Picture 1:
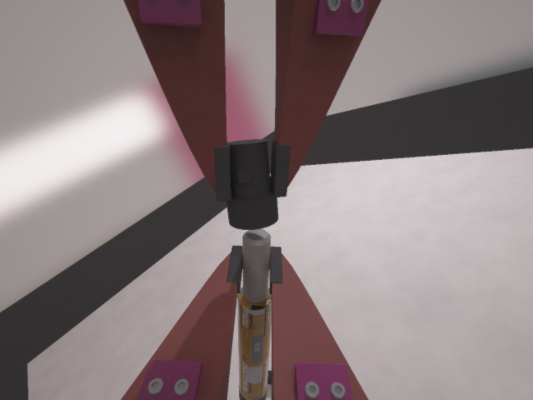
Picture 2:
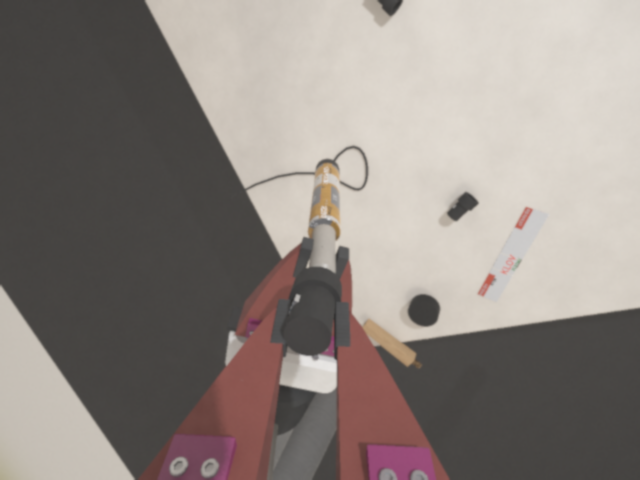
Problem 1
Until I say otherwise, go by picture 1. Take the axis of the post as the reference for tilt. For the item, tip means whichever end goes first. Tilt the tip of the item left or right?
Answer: Left
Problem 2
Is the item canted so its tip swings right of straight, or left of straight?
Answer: Right
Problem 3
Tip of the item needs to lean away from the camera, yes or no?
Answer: Yes
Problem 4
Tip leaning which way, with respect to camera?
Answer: Toward the camera.
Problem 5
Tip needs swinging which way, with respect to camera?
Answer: Away from the camera.
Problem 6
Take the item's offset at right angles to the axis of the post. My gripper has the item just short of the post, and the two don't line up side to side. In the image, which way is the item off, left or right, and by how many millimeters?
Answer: Left, 1.6 mm
